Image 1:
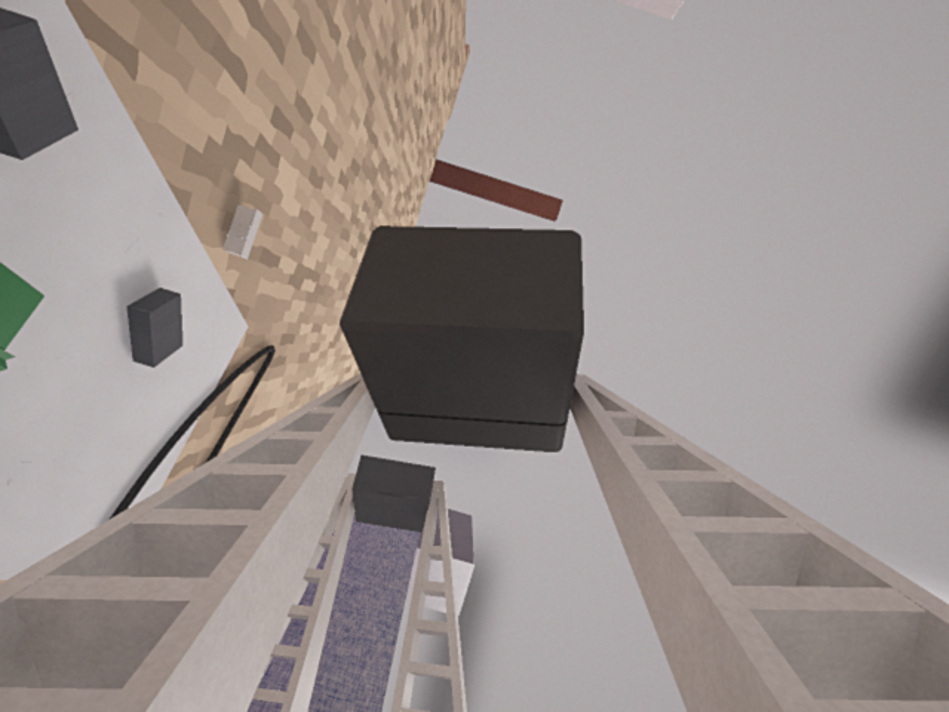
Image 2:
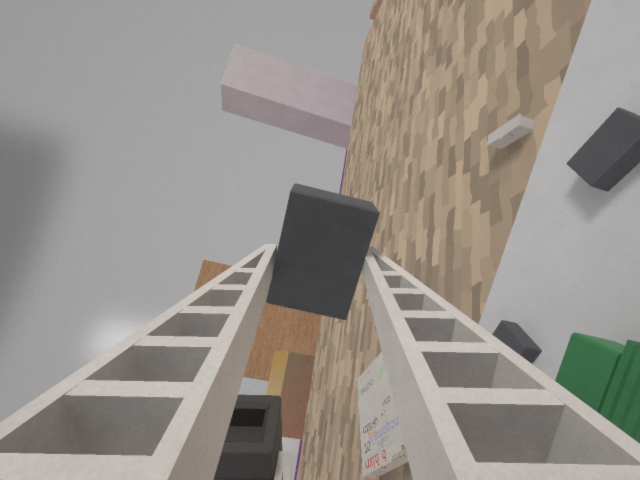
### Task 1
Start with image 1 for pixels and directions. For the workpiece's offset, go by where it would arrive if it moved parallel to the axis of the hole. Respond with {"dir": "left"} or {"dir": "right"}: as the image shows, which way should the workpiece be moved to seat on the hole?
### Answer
{"dir": "right"}
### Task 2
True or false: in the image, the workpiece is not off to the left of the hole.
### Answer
False
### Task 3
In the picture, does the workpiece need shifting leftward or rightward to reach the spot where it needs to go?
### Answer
It needs shifting rightward.
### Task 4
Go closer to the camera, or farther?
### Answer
Closer.
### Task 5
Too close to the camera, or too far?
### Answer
Too far.
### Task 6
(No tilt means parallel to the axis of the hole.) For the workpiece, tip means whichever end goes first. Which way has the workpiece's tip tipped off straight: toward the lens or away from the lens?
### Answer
Toward the lens, by 5°.
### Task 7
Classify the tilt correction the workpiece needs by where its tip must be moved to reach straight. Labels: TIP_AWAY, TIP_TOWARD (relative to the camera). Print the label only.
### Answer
TIP_AWAY
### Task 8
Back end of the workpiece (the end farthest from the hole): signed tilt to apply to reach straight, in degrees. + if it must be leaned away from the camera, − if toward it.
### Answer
-5°
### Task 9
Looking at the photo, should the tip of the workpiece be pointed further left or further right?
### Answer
It should be pointed further left.
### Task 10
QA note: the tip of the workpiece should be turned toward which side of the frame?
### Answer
Left
